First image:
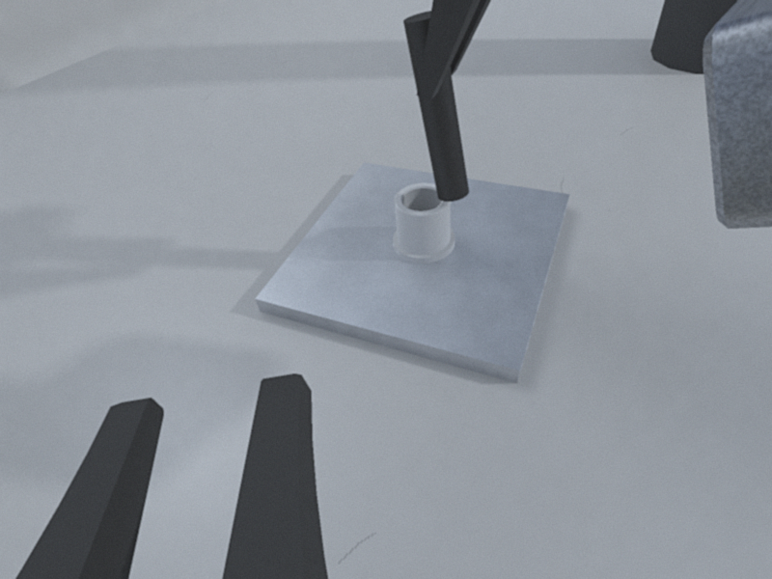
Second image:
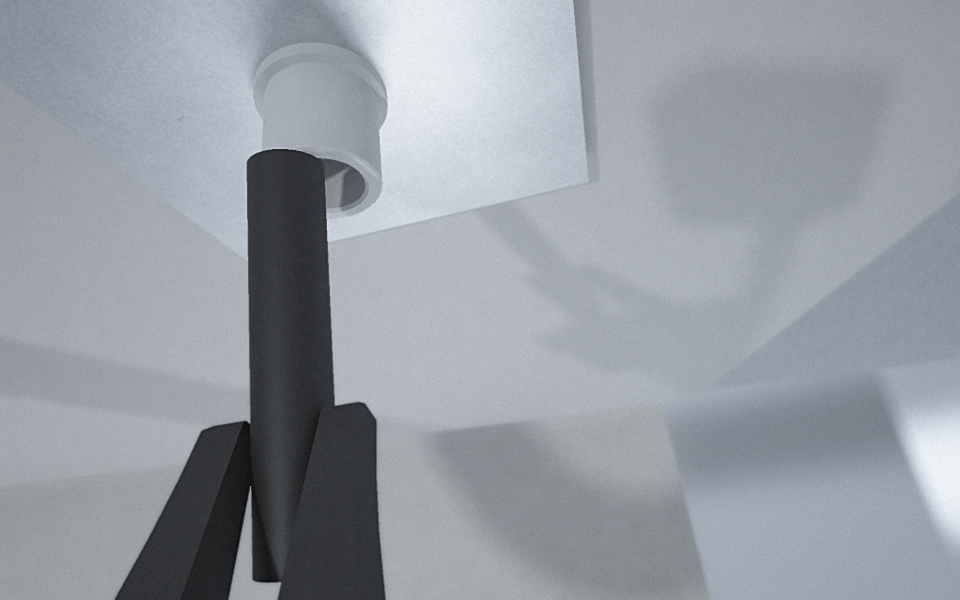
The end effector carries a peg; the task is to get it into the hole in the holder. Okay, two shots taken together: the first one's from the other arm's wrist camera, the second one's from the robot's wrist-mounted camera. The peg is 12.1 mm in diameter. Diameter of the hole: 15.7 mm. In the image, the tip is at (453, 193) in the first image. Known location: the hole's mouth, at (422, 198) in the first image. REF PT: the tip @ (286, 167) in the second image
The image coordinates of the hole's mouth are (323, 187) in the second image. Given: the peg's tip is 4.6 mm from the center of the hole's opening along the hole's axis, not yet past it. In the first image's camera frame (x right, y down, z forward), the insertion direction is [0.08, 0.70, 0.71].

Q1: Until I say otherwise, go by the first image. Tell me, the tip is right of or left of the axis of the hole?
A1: right
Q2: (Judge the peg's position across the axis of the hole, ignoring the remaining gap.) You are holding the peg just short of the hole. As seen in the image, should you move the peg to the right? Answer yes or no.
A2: No
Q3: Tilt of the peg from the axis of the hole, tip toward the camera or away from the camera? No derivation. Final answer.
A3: toward
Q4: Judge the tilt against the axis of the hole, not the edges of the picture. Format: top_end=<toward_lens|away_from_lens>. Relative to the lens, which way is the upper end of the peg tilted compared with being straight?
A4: top_end=away_from_lens
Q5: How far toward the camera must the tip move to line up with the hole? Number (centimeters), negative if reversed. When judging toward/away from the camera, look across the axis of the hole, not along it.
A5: -0.42
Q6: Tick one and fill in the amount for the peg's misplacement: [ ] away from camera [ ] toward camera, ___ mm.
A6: Toward camera, 4.2 mm
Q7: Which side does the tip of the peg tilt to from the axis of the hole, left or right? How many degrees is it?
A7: right, 9°
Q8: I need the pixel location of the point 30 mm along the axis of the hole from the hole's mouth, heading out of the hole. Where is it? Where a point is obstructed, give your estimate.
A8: (419, 127)
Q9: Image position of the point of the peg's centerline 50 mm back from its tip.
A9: (429, 55)
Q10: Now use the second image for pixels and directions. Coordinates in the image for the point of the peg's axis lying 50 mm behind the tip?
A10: (295, 483)
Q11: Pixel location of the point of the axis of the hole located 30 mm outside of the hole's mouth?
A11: (323, 336)
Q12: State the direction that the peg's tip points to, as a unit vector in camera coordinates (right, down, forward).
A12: [-0.10, -0.97, 0.21]
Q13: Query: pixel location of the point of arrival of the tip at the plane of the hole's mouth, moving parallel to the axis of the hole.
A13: (286, 145)
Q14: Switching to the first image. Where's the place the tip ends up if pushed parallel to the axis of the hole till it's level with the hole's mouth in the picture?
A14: (453, 203)
